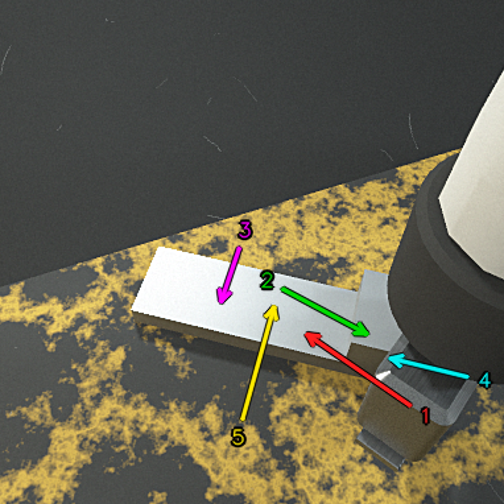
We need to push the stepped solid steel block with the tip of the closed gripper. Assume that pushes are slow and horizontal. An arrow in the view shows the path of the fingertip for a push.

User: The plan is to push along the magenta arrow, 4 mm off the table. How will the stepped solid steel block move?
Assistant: It slides, and turns counterclockwise by about 25° (seen from above).
